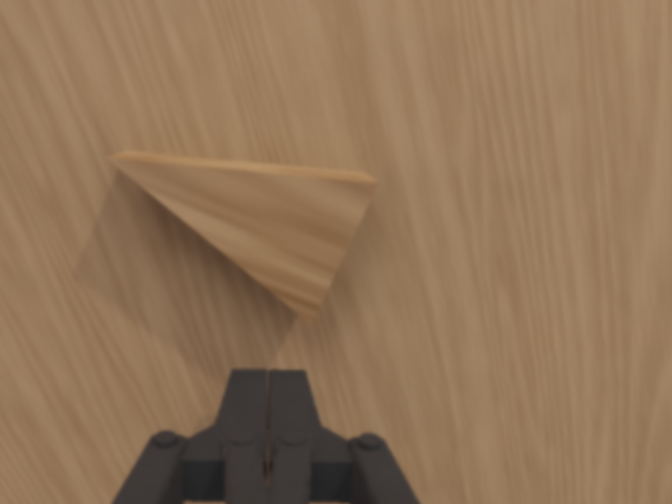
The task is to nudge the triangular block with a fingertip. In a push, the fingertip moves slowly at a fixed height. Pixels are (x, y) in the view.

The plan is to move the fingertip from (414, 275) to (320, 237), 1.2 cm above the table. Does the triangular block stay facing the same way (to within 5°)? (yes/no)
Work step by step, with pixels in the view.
In the view, it goes mostly left.
The center of mass is at (268, 217).
The push's line passes through the center of mass.
Pushing left, through the center of mass, slides it with almost no turn.
Answer: yes
